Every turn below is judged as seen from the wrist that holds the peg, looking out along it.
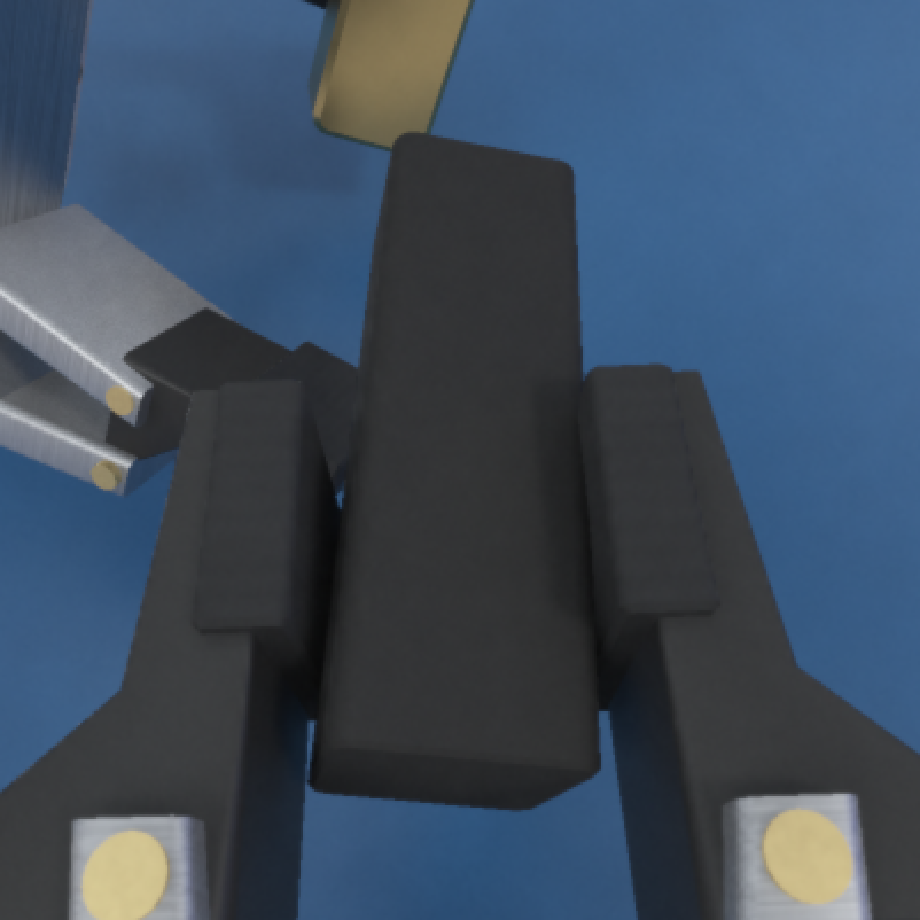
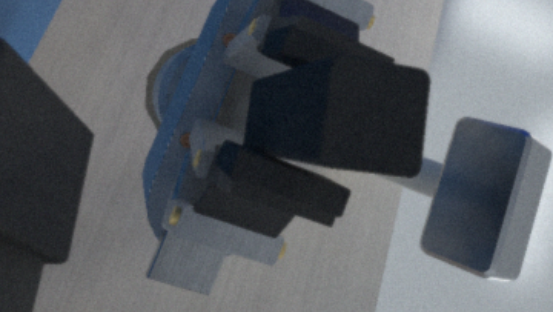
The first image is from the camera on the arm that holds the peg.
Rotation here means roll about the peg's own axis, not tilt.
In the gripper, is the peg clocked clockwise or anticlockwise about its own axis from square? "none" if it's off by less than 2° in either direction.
Clockwise
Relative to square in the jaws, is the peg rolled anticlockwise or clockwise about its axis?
Clockwise
